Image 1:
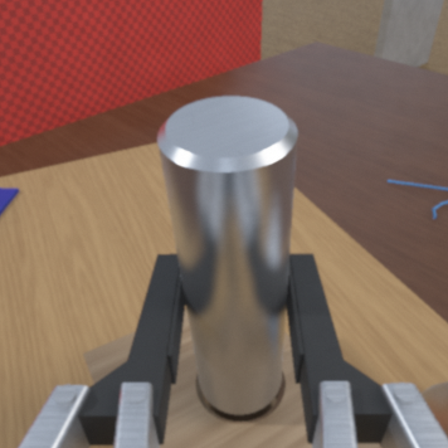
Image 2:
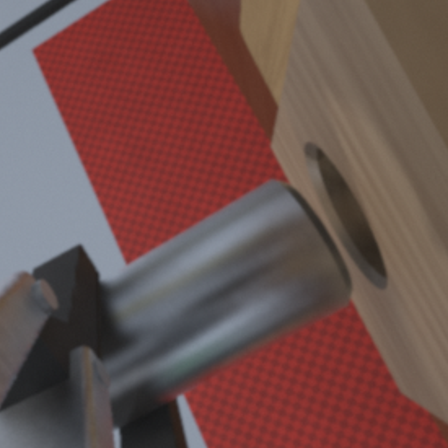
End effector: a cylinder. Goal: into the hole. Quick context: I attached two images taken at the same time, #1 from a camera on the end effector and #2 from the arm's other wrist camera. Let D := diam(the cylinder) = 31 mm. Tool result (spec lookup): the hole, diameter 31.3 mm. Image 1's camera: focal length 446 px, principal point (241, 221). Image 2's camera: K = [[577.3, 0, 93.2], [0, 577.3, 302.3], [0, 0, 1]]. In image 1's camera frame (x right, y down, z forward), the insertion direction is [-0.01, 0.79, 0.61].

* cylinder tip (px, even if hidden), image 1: (240, 376)
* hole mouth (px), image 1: (240, 380)
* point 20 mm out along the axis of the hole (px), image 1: (240, 349)
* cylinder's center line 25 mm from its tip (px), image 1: (238, 338)
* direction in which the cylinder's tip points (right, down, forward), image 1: [0.03, 0.75, 0.66]
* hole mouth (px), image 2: (343, 216)
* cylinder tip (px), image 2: (315, 237)
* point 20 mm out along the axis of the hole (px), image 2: (255, 259)
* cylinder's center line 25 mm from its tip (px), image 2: (211, 297)
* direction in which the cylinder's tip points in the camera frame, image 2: [0.85, -0.50, -0.19]
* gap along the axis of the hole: 7.2 mm
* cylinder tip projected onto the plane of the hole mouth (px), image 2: (349, 221)
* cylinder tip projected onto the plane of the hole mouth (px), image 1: (240, 387)
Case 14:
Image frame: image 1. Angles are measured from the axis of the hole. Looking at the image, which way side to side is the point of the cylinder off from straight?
Right
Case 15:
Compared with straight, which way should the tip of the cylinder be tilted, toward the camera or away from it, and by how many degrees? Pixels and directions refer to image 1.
Toward the camera, 4°
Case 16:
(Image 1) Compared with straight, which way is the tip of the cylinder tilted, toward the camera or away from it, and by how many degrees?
Away from the camera, 4°
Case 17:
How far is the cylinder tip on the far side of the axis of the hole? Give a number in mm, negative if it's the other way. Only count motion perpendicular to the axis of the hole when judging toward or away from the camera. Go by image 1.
-2.9
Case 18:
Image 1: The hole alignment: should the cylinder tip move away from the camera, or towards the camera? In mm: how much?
2.9 mm away
